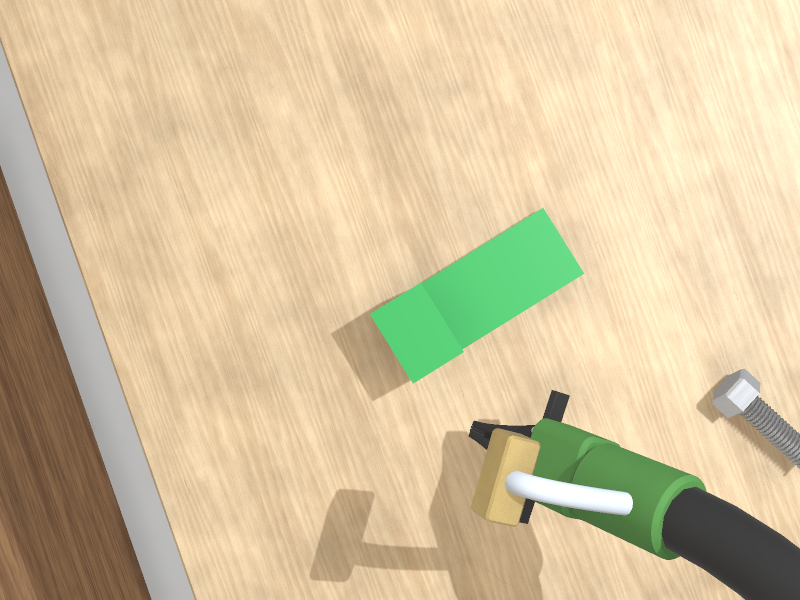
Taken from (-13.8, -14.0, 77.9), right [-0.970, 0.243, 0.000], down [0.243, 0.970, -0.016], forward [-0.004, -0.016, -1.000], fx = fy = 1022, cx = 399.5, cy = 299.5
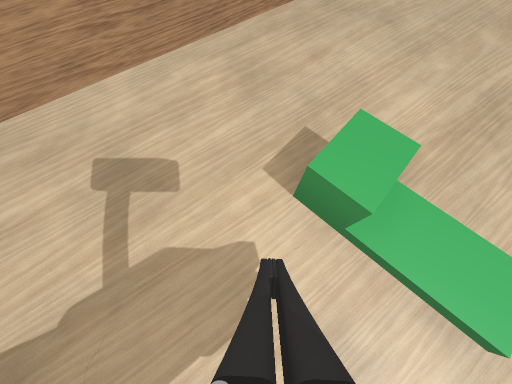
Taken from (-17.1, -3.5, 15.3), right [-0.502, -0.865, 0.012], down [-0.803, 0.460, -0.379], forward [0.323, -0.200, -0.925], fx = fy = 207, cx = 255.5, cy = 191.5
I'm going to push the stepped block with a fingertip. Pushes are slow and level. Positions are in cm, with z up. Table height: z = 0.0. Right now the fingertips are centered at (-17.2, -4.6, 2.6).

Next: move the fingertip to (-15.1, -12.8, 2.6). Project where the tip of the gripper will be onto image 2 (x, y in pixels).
(355, 176)

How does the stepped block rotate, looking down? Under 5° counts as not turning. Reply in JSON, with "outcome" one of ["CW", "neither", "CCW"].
{"outcome": "CW"}

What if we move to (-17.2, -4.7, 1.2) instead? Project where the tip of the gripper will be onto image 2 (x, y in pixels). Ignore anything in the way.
(270, 268)

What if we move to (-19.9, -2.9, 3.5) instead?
(271, 339)

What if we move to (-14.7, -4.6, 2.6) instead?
(249, 230)
